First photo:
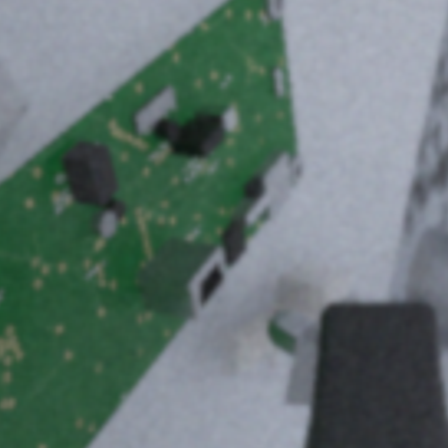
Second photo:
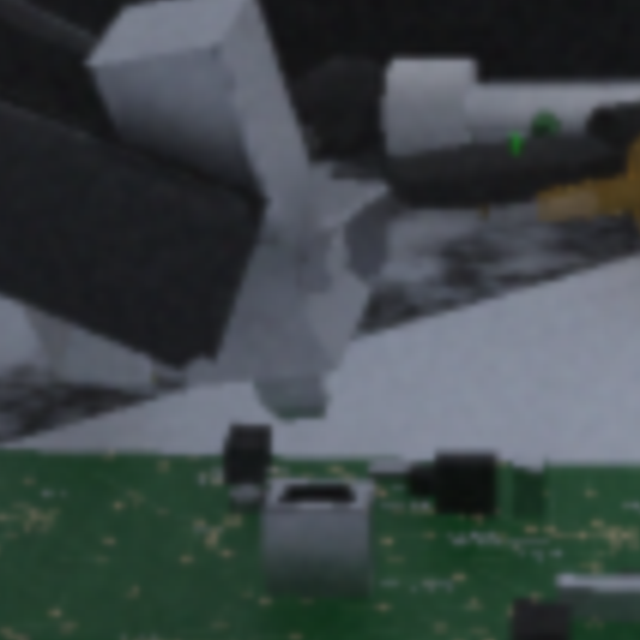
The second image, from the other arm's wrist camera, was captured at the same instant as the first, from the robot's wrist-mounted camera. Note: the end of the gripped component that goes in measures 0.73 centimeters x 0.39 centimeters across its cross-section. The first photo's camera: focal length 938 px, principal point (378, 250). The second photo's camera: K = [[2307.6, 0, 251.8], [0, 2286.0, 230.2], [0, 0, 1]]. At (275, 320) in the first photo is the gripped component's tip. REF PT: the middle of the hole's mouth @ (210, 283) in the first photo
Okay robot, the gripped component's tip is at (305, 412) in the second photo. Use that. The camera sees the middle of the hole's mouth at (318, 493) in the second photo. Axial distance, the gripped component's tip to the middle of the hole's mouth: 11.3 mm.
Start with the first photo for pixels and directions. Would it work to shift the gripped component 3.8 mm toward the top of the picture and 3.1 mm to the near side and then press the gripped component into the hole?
No. Swing the gripped component's back end 17 degrees toward the top of the picture, pivoting on its tip. Twist it 8 degrees counterclockwise, as seen from its back end. Then make that move, and push it straight in.
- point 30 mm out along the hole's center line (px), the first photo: (381, 317)
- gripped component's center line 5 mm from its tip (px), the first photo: (299, 334)
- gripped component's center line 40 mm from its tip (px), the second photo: (184, 65)
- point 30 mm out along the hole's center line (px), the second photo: (308, 222)
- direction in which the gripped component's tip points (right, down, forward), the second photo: [0.29, 0.85, 0.44]
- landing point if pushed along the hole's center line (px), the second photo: (309, 513)
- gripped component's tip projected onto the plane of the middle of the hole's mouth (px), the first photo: (214, 307)
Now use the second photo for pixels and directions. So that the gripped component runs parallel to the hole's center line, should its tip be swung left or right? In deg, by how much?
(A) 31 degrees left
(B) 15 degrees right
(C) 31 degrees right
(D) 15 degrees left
D
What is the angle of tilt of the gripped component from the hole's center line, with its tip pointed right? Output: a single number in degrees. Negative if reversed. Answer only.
15
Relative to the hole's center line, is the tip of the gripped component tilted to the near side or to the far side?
far side
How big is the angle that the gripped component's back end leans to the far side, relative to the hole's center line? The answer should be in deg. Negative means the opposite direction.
-9
